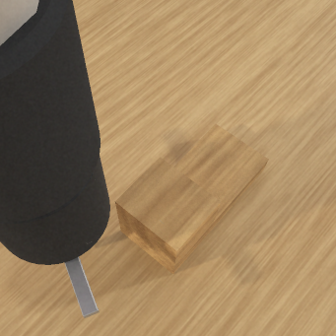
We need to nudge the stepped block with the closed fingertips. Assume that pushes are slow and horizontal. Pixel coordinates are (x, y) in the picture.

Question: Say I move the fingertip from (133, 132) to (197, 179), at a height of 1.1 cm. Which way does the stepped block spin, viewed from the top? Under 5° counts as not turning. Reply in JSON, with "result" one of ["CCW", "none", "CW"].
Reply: {"result": "CW"}
